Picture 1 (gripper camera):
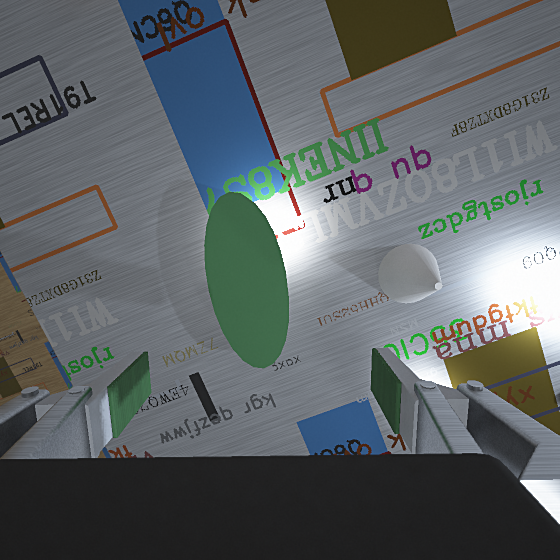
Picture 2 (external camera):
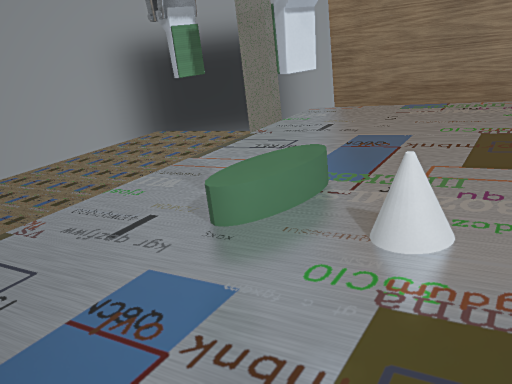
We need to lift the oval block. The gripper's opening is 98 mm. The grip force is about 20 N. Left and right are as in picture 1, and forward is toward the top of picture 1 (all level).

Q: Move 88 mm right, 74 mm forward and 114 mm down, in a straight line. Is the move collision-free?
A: No.

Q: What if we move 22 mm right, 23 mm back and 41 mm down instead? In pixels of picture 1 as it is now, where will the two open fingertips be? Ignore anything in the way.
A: [217, 378] and [388, 375]

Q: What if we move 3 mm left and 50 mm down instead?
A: [177, 334] and [343, 331]

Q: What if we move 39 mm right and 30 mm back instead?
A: [239, 434] and [453, 431]

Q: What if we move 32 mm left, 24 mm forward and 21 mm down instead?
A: [98, 307] and [297, 304]

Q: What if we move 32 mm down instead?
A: [172, 345] and [355, 343]

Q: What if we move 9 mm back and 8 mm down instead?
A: [158, 382] and [365, 379]

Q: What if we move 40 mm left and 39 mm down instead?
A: [105, 340] and [280, 338]
